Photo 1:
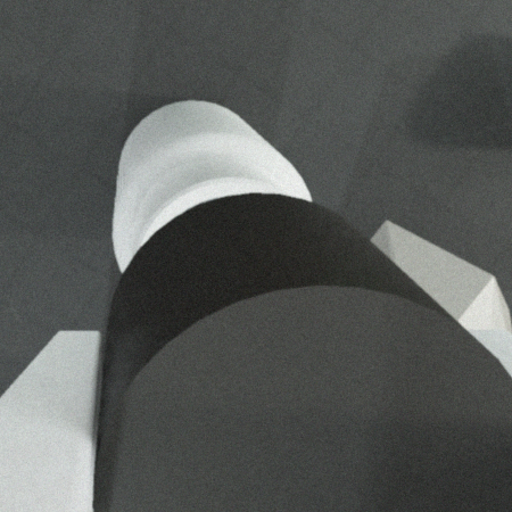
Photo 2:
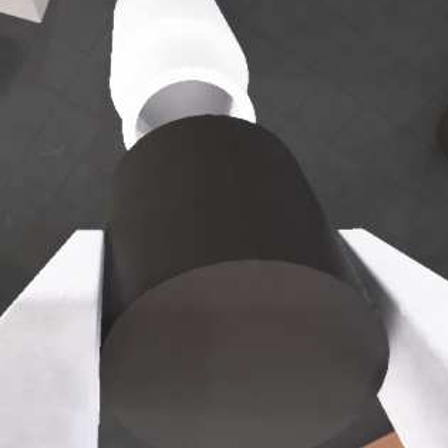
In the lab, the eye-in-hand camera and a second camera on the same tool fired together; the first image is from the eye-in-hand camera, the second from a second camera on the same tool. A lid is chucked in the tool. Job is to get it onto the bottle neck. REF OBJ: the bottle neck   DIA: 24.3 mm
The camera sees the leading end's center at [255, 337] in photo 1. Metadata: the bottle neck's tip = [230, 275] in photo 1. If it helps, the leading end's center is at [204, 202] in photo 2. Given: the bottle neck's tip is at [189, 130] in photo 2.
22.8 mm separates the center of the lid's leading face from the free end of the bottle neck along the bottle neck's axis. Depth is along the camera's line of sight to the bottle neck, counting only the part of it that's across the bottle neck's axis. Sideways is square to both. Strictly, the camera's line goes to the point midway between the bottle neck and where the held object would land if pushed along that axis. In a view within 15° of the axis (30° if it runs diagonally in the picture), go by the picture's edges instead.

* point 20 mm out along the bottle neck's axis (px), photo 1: [251, 330]
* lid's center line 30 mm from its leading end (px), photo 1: [316, 498]
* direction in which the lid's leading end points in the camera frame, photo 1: [0.02, -0.18, 0.98]
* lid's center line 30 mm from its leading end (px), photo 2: [240, 367]
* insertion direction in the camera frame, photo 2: [0.02, -0.46, 0.89]
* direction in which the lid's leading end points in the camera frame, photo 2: [0.02, -0.46, 0.89]
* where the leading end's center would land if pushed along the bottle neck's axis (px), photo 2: [189, 132]
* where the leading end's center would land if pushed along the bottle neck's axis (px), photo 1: [230, 272]
